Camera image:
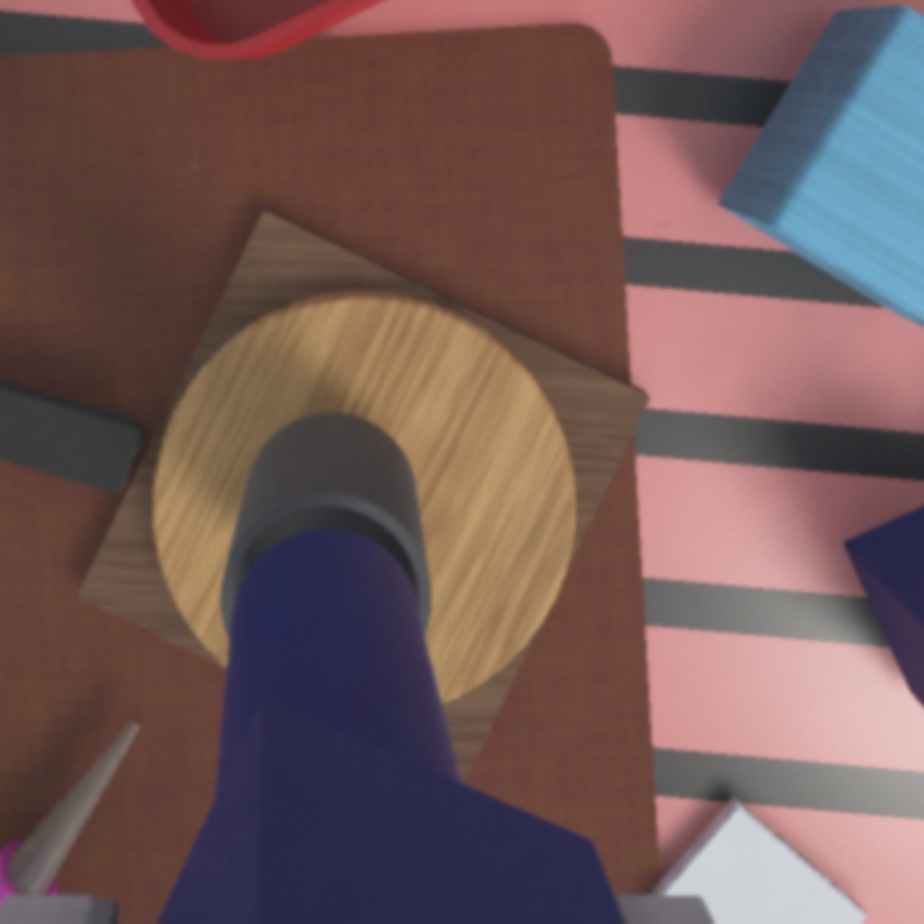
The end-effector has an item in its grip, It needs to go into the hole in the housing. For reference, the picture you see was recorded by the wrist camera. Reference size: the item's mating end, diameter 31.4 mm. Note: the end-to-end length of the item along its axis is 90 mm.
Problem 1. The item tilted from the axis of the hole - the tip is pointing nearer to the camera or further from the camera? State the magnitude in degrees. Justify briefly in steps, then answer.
If it were straight, the item would be seen about 31° from end-on
It's seen about 29° from end-on
Its rear end leans 31 - 29 = 2° nearer to the camera, so its tip points further from the camera
Answer: Further, 2°

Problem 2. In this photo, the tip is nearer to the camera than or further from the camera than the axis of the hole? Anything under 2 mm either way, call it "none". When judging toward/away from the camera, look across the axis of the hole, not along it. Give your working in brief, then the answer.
Tip at (324, 616), hole at (326, 599)
Gap along the axis ≈ 15.0 mm
Pushed straight in, it lands at (326, 568)
Its miss has a component of 30.8 px nearer to the camera
Scale that way ≈ 5.38 px/mm
Offset = 30.8 / 5.38 = 5.7 mm
Answer: Nearer

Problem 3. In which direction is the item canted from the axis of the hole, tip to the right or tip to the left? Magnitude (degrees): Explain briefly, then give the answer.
Tip at (324, 616)
50 mm back along its center line: (343, 856)
If it were straight, that would be at (311, 865)
The difference has a component of 31.3 px to the right
At about 8.5 px/mm, that's 31.3 / 8.5 = 3.7 mm
Its rear end leans asin(3.7 / 50) = 4° that way, so its tip points to the left
Answer: Left, 4°
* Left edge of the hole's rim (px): (232, 594)
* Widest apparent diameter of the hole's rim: 188 px
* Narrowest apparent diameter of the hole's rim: 186 px
